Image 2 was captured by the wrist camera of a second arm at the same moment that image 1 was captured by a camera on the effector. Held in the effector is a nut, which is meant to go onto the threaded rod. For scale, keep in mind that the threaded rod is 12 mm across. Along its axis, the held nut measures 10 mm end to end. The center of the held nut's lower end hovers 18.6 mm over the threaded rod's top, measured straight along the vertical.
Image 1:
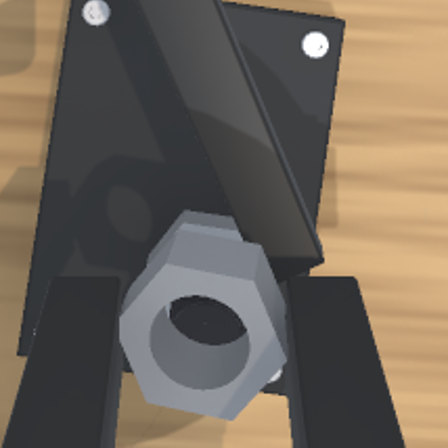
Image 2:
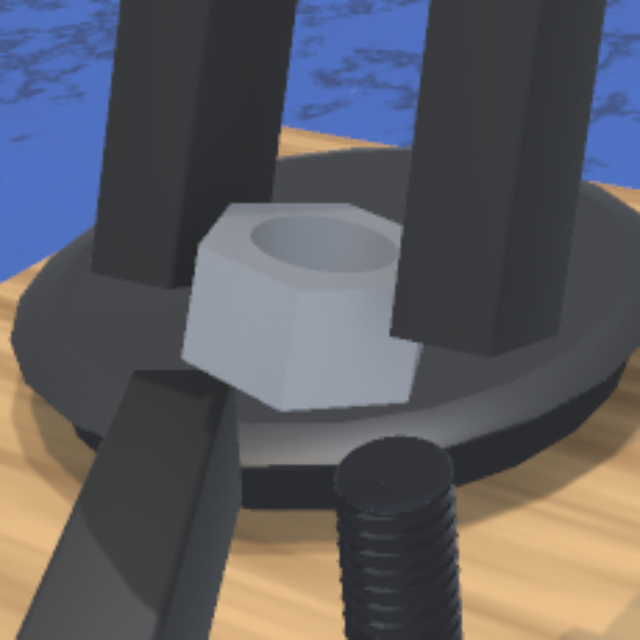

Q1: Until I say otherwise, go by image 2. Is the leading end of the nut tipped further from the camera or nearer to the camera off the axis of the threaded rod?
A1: Nearer
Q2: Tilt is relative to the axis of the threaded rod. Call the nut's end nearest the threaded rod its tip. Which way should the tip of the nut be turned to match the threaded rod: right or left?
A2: Right
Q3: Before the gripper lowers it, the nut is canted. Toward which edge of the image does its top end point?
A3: Right
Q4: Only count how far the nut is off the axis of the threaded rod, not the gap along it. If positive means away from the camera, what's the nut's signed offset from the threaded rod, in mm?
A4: -9.8 mm
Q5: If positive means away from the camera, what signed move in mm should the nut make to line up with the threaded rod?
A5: +9.8 mm
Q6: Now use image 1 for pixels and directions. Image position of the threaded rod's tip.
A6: [205, 341]
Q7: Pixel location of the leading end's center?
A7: [210, 301]
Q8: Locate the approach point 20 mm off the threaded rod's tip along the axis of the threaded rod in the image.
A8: [205, 397]
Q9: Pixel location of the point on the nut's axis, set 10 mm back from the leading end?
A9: [199, 342]
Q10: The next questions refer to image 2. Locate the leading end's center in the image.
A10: [306, 355]
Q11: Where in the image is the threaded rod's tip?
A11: [393, 468]
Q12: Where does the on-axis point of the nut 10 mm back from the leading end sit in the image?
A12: [324, 245]
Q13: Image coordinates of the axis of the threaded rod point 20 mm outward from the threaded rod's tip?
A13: [381, 278]
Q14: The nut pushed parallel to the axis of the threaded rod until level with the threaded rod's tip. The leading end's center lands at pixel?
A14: [321, 543]
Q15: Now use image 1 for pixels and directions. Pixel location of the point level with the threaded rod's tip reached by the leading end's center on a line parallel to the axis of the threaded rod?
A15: [209, 261]
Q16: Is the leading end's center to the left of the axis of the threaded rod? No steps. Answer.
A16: No
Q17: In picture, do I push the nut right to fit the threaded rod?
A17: No
